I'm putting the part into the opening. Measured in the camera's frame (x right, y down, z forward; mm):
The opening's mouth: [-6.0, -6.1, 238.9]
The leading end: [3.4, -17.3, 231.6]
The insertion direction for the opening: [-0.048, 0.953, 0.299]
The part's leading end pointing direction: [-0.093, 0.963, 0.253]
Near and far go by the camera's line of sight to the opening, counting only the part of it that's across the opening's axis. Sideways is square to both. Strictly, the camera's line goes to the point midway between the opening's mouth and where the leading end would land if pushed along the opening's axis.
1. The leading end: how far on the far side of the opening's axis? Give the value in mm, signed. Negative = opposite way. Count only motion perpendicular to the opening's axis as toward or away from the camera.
-3.6

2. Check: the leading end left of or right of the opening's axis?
Right

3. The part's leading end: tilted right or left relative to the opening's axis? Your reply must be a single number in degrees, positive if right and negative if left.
-2.6

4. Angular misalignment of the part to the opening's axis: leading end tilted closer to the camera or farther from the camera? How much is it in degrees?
Closer, 2.7 deg
